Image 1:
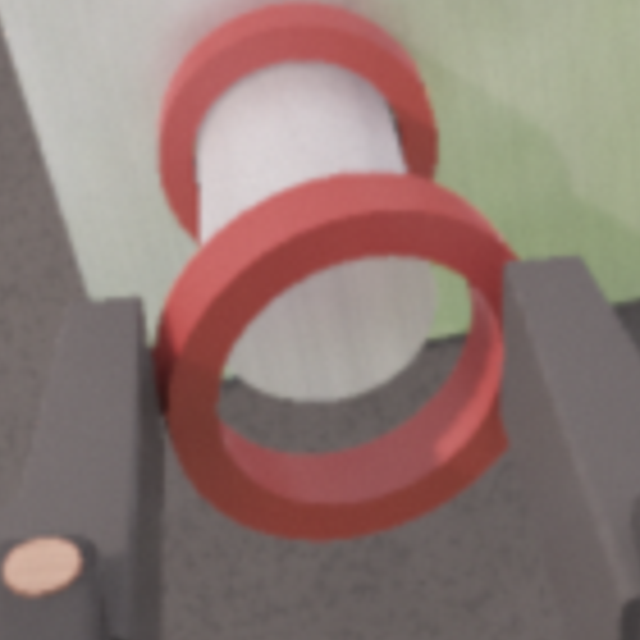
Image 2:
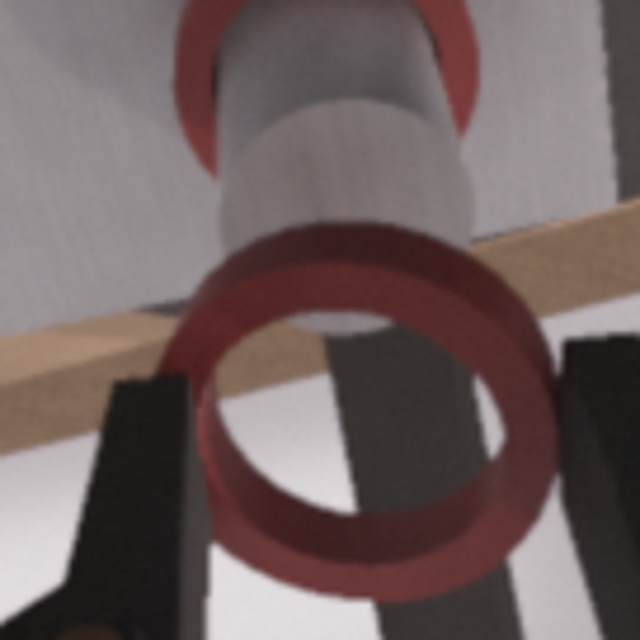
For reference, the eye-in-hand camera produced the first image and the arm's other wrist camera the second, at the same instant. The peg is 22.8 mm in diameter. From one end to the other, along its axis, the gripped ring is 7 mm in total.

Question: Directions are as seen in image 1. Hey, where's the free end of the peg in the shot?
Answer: x=319, y=307
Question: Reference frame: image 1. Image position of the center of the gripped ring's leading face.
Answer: x=336, y=341
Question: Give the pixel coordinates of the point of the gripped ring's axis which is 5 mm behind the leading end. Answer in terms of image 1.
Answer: x=354, y=373
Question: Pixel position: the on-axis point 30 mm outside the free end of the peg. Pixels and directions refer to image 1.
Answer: x=349, y=507
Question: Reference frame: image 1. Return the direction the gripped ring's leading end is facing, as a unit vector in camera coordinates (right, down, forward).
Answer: [-0.22, -0.55, 0.81]
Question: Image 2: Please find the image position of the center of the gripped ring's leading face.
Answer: x=360, y=395
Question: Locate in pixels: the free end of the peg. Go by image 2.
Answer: x=346, y=222
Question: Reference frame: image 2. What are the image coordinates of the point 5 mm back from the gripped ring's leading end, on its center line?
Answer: x=351, y=431
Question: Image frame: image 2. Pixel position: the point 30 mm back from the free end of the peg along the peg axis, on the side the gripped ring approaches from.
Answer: x=374, y=415
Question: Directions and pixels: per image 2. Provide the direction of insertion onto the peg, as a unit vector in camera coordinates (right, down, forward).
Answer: [0.00, -0.58, 0.81]
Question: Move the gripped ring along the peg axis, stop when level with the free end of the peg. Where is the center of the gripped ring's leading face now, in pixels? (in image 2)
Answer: x=346, y=294
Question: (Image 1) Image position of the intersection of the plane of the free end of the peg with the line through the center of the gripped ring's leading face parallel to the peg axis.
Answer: x=320, y=243
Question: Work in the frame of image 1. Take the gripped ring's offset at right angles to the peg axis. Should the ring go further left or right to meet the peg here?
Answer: left
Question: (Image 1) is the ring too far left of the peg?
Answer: no
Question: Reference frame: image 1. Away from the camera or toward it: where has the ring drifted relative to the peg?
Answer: Toward it
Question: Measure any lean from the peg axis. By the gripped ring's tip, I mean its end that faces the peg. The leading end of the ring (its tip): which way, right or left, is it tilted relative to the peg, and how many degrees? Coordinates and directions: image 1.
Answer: Left, 12.2°
